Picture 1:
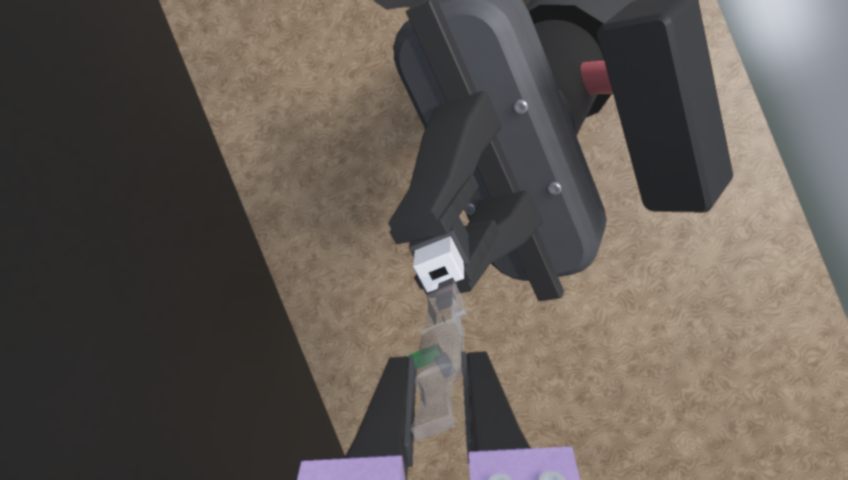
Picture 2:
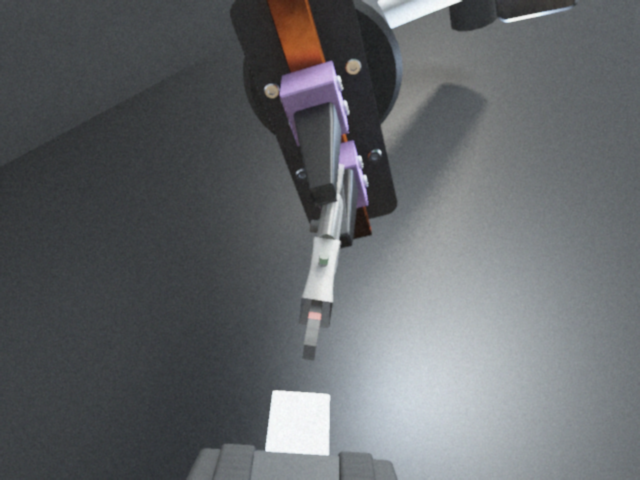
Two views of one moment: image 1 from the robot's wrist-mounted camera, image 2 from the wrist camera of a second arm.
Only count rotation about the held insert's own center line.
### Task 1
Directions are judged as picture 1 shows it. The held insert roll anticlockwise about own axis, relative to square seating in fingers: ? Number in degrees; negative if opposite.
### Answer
21

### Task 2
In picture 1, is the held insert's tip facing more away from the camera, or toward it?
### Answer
Away
